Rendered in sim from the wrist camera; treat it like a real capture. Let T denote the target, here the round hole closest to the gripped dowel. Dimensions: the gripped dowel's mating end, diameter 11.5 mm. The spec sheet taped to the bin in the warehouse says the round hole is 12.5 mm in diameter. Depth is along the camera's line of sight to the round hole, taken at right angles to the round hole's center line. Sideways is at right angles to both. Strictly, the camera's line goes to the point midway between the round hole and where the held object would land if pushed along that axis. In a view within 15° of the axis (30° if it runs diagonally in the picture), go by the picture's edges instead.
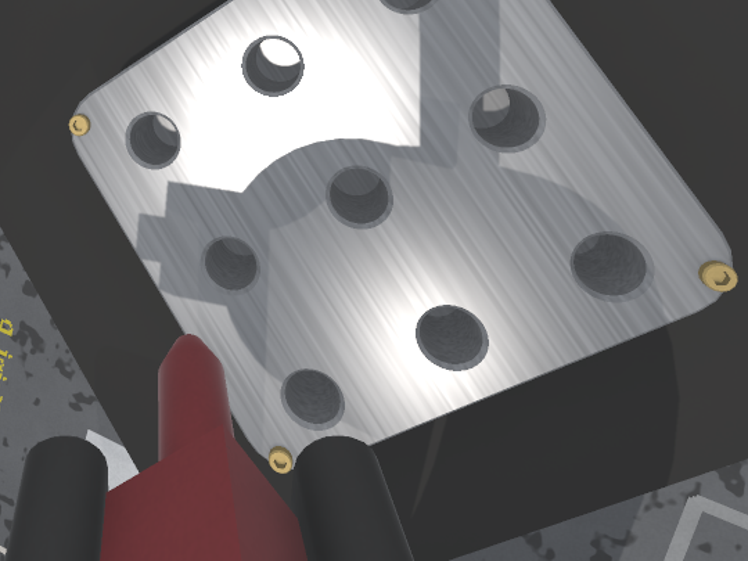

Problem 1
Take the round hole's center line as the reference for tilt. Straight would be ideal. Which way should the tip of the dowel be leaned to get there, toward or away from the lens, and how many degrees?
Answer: Away from the lens, 3°
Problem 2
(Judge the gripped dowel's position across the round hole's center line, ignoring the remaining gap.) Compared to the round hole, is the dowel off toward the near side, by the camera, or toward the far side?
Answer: Toward the far side, 2 mm.
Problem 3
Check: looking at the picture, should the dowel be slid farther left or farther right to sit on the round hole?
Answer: Farther right
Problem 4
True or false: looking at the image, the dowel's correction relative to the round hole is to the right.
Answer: True
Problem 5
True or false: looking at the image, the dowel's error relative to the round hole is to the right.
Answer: False
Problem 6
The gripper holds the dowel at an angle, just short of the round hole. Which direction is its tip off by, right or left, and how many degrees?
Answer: Left, 18 degrees
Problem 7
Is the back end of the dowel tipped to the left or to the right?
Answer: right
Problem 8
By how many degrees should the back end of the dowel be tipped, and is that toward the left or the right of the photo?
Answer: 18°, toward the left.
